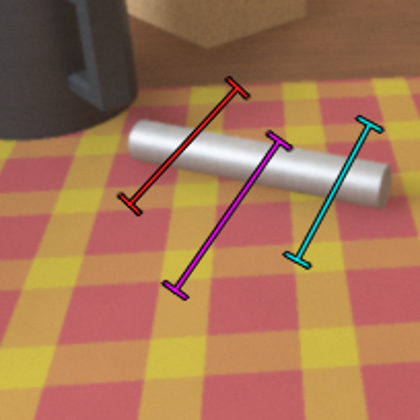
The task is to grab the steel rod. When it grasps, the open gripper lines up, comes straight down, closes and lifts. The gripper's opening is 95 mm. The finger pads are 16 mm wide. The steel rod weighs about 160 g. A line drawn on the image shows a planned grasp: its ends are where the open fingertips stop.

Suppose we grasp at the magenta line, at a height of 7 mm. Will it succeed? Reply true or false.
true
